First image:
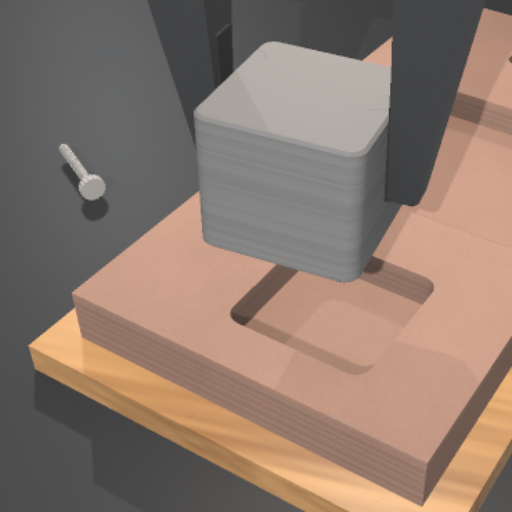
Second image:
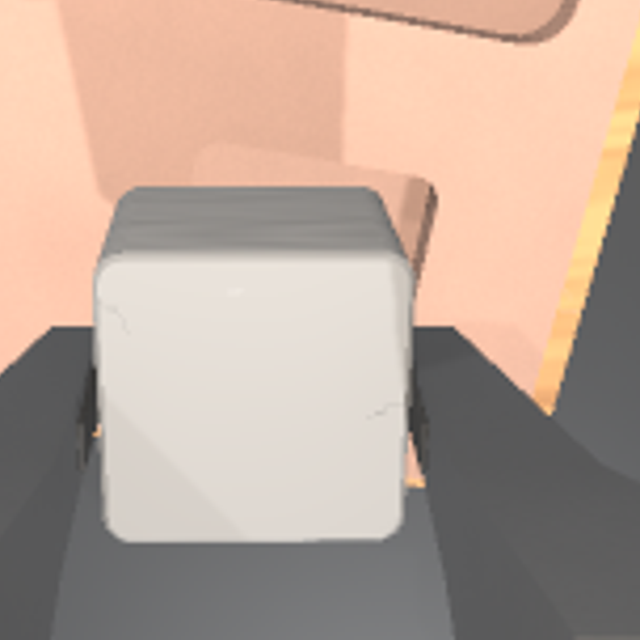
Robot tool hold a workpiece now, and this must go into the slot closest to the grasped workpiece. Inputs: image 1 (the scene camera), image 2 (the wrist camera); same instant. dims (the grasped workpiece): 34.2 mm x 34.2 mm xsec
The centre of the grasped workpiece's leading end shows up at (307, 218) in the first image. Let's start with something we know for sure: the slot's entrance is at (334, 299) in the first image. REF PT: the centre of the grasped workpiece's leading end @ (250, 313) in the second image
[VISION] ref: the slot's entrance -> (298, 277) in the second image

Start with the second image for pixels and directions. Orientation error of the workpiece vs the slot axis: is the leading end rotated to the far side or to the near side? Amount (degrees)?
1 degree to the far side
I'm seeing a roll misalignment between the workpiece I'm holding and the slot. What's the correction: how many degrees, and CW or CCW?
10° CW
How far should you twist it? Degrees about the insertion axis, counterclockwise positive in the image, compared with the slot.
-10
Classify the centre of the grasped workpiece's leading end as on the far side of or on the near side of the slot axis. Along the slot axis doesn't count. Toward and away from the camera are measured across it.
Near side
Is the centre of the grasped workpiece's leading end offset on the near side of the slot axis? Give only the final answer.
Yes
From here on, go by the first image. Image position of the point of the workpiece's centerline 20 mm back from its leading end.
(308, 138)
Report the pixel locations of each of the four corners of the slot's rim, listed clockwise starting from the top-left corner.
(222, 316), (310, 231), (440, 282), (362, 380)
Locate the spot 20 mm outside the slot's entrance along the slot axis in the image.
(335, 229)
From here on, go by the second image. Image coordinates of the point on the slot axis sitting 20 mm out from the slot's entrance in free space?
(303, 327)
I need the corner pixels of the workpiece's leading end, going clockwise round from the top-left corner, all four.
(120, 190), (380, 189), (371, 428), (129, 429)
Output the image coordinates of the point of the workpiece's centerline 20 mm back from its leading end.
(252, 370)
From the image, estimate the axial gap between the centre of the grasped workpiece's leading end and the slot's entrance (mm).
19.5
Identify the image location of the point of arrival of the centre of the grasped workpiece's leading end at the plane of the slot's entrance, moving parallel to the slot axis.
(250, 266)
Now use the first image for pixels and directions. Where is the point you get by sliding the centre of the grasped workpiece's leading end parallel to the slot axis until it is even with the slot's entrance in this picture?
(308, 286)
